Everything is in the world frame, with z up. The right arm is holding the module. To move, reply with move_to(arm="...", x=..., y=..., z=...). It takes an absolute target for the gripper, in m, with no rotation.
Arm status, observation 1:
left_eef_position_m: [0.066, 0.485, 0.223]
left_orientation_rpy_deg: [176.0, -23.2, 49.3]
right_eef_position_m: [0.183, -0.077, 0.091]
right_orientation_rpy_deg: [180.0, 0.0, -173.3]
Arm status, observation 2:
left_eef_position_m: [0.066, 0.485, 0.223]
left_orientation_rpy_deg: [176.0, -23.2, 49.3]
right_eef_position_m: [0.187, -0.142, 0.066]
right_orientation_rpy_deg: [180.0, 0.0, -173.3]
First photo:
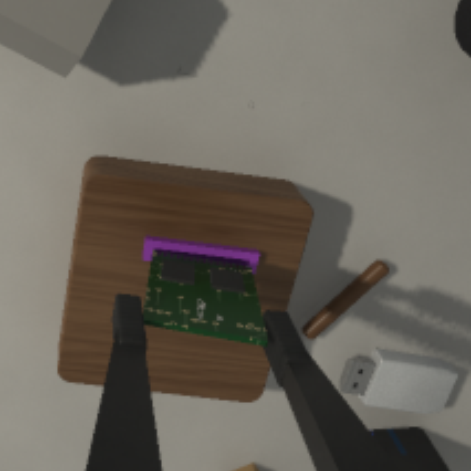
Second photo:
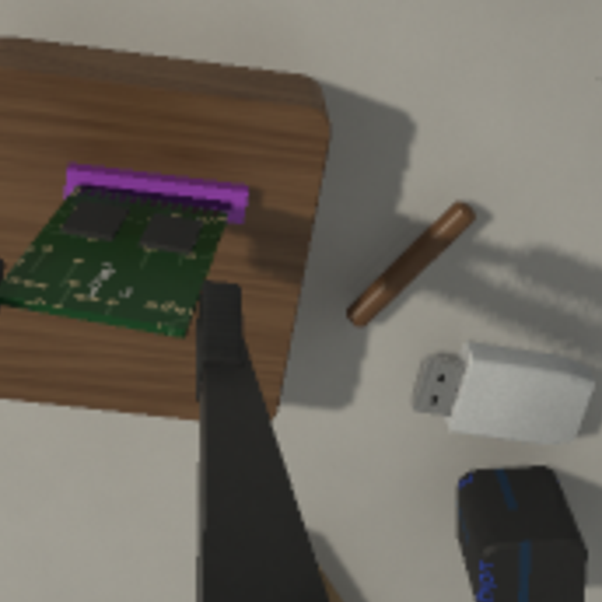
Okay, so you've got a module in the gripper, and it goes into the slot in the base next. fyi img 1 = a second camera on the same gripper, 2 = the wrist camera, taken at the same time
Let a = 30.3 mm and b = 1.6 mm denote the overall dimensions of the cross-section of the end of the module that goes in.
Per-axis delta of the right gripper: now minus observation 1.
[0.004, -0.065, -0.025]
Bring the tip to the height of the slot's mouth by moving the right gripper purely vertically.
move_to(arm="right", x=0.187, y=-0.142, z=0.062)
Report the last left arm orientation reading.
[176.0, -23.2, 49.3]
